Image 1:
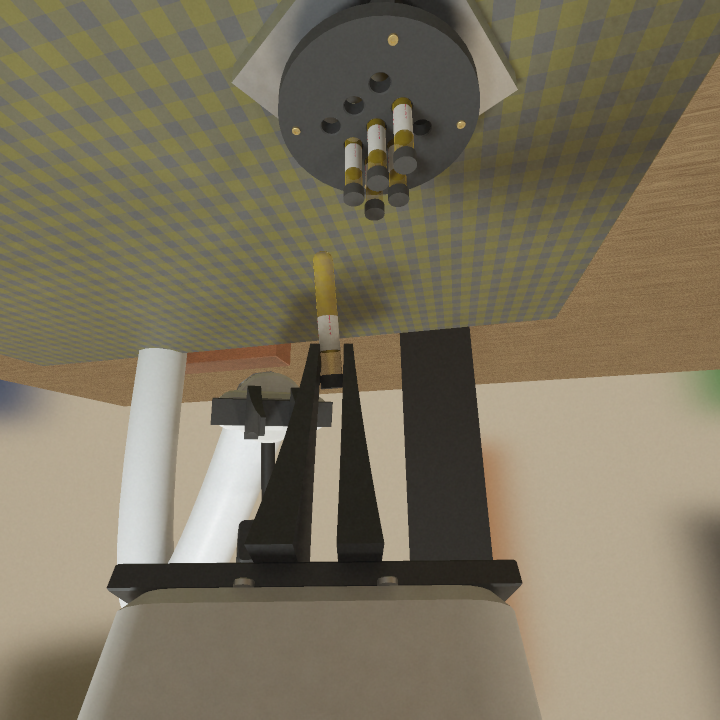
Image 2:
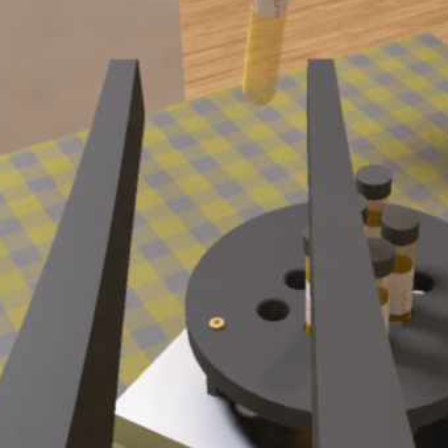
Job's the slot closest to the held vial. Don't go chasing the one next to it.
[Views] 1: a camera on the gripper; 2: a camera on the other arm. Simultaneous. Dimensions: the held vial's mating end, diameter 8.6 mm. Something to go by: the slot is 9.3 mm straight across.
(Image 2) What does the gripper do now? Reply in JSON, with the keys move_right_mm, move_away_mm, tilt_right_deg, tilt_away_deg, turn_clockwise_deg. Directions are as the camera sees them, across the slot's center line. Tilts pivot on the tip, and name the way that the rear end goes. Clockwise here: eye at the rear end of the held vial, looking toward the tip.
{"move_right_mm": 3.0, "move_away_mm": 0.7, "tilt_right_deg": -7, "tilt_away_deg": 9, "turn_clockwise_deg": 0}

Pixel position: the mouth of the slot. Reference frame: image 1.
(331, 126)

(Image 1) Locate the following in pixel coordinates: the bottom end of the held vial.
(322, 251)

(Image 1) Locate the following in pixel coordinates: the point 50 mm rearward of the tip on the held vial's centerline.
(331, 365)

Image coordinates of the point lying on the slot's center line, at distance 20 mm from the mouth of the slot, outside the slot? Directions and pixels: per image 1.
(330, 159)

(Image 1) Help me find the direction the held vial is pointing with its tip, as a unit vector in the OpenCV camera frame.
[-0.09, -0.99, 0.11]

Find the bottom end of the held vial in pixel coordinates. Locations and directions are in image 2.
(257, 101)

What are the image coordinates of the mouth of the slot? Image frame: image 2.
(273, 309)

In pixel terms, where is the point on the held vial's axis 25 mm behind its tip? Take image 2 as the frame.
(267, 21)

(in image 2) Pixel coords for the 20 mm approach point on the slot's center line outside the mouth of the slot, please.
(272, 253)

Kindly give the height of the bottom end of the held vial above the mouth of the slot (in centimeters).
7.0 cm

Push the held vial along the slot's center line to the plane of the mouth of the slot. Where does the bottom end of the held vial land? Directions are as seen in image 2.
(263, 311)

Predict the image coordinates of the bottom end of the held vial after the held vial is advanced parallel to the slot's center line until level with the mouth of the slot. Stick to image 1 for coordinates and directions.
(324, 126)
